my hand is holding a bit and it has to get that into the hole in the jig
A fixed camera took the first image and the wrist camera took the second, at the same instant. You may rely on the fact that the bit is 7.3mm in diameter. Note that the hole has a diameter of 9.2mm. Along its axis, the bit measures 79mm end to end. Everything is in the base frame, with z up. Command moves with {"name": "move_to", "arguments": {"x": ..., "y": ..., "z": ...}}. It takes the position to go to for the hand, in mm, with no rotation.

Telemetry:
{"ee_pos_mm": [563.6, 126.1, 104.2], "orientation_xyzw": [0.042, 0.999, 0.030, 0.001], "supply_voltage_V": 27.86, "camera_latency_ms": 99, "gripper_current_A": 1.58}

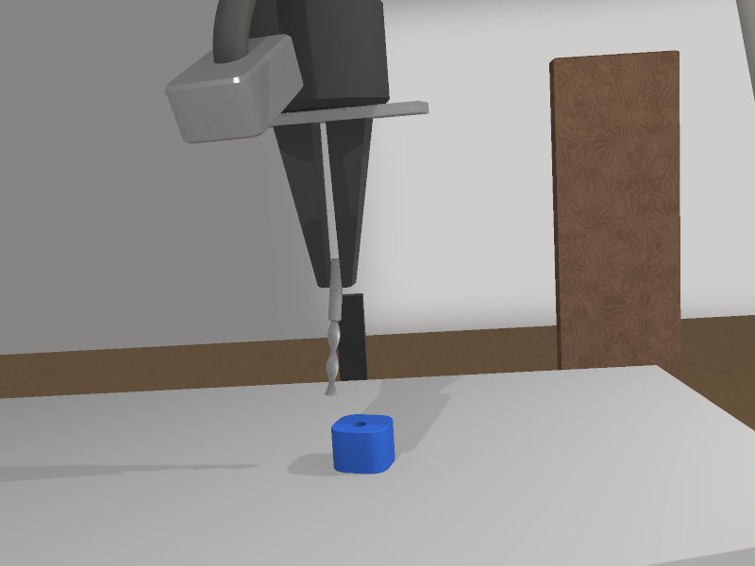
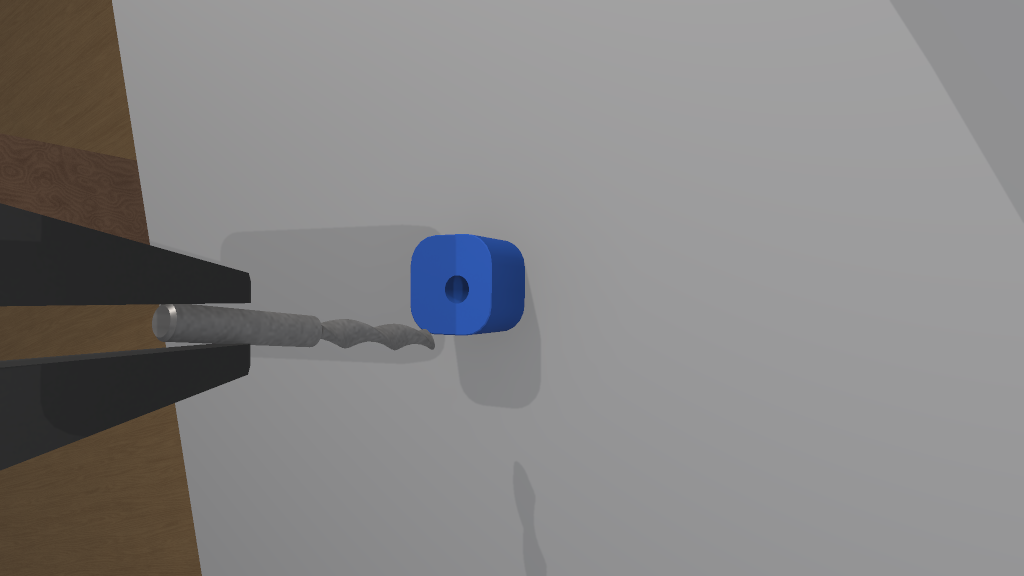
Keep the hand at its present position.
{"name": "move_to", "arguments": {"x": 563.6, "y": 126.1, "z": 104.2}}
